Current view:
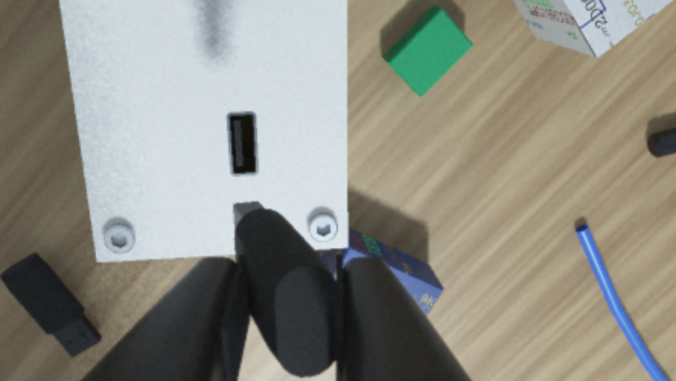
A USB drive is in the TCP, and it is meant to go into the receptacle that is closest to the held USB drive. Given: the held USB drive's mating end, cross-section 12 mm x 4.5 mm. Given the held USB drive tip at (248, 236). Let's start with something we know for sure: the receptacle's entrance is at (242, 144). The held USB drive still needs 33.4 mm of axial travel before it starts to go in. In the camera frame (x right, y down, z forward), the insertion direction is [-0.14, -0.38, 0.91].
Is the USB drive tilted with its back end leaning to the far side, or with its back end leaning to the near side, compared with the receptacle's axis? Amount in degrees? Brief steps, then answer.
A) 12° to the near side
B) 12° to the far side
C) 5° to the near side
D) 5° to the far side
Leading end at (248, 236)
30 mm back along its center line: (291, 299)
If it were straight, that would be at (253, 320)
The difference has a component of 16.2 px to the near side
At about 6.78 px/mm, that's 16.2 / 6.78 = 2.4 mm
Its back end leans asin(2.4 / 30) = 5° that way, so its leading end points to the far side
So: C
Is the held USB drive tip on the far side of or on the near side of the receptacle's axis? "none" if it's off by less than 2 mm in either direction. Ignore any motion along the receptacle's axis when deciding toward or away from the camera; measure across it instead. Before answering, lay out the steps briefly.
Leading end at (248, 236), receptacle at (242, 144)
Gap along the axis ≈ 33.4 mm
Pushed straight in, it lands at (244, 177)
Its miss has a component of 33.0 px to the far side
Scale that way ≈ 4.68 px/mm
Offset = 33.0 / 4.68 = 7.1 mm
So: Far side
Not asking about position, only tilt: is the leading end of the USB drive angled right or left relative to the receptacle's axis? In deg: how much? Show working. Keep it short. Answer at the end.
Leading end at (248, 236)
30 mm back along its center line: (291, 299)
If it were straight, that would be at (253, 320)
The difference has a component of 39.6 px right
At about 7.63 px/mm, that's 39.6 / 7.63 = 5.2 mm
Its back end leans asin(5.2 / 30) = 10° that way, so its leading end points left
So: Left, 10°
